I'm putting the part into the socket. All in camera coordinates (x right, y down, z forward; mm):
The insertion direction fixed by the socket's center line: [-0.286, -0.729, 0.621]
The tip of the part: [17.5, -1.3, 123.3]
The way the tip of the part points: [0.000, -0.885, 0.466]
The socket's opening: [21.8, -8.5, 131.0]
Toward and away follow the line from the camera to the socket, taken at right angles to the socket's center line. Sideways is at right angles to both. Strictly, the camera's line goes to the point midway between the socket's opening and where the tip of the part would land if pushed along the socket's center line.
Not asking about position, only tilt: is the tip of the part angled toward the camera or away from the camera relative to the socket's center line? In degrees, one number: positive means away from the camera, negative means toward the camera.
-5
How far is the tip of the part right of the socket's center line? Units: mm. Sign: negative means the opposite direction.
-5.9
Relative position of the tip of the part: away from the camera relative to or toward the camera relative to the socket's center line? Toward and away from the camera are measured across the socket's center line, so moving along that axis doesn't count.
Toward
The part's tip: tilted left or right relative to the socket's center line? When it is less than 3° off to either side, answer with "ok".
Right
